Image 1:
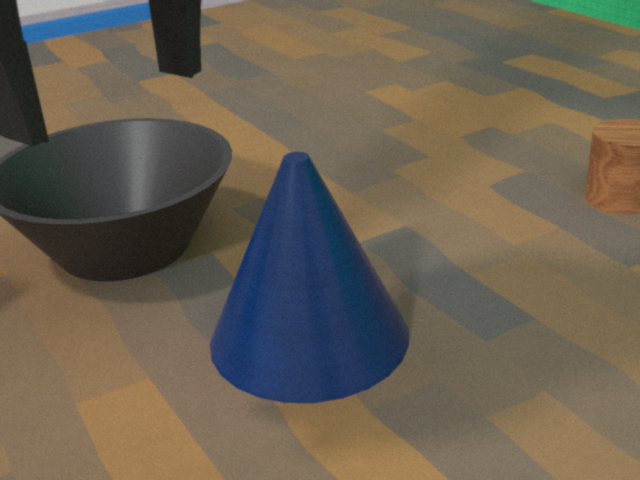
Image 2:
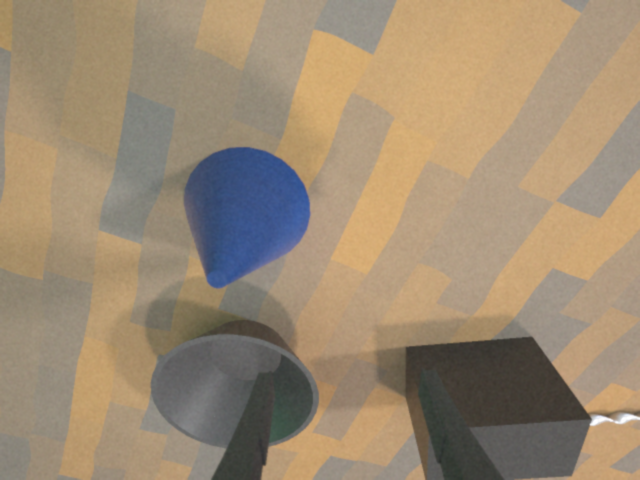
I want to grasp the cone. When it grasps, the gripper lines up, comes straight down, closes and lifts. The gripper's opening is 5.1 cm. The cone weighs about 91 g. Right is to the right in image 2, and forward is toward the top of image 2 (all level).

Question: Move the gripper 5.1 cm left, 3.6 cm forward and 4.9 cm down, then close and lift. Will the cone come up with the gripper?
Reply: No

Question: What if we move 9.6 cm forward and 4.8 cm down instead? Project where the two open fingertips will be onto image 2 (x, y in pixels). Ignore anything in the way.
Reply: (272, 73) and (421, 69)

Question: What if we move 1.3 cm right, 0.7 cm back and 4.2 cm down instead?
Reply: (313, 320) and (424, 318)

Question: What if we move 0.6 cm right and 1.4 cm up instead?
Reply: (288, 420) and (449, 417)

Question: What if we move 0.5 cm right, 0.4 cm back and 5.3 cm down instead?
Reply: (296, 300) and (402, 298)

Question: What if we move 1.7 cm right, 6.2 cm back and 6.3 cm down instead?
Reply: (321, 370) and (409, 368)

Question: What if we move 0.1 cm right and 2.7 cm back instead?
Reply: (279, 433) and (412, 431)

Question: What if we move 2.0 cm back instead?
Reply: (276, 420) and (412, 418)
